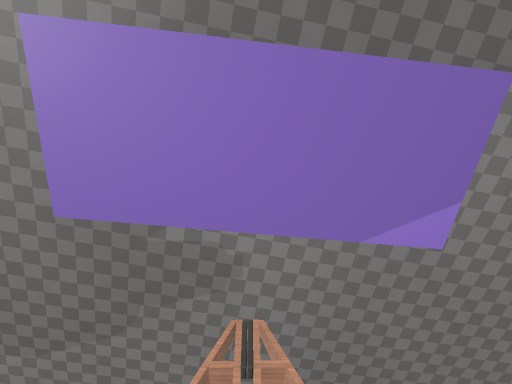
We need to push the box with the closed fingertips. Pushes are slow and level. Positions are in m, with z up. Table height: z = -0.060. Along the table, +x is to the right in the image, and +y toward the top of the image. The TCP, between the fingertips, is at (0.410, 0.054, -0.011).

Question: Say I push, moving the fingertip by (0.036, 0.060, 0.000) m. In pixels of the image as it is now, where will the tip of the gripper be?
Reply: (397, 133)

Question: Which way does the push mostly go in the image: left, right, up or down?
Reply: up

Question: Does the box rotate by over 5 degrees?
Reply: Yes.
